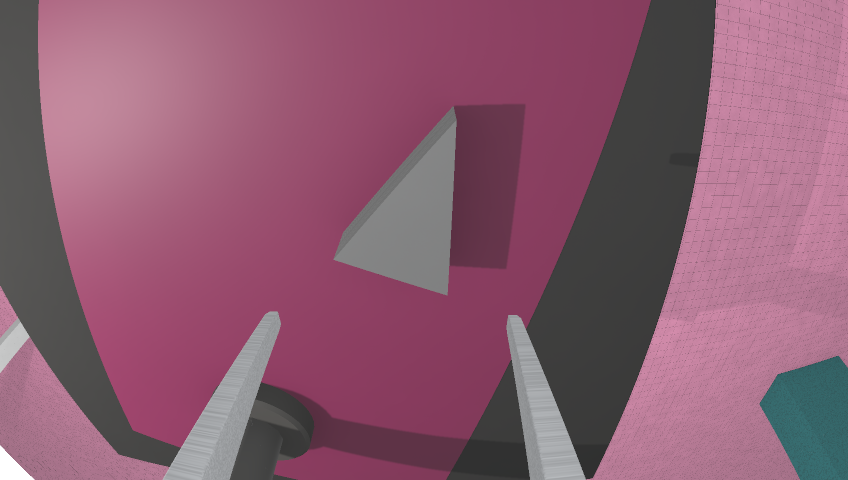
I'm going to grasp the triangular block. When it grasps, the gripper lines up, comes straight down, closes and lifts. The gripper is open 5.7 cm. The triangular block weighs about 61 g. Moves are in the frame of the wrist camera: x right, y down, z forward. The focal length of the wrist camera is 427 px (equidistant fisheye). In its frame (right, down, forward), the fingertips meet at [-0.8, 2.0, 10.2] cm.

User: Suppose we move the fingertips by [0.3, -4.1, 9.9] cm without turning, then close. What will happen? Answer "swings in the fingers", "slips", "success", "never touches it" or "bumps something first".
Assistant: success

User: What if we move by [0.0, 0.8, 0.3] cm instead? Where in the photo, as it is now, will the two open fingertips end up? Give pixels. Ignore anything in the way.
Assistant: [285, 345] and [503, 350]

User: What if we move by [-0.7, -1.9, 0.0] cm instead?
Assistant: [252, 241] and [479, 241]
